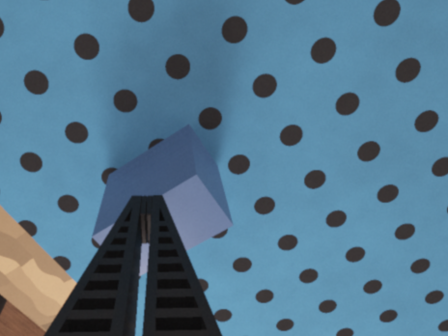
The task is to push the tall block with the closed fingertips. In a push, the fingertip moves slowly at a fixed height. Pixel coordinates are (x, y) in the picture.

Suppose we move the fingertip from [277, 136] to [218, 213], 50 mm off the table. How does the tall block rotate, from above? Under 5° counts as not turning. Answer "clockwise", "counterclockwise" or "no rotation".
clockwise
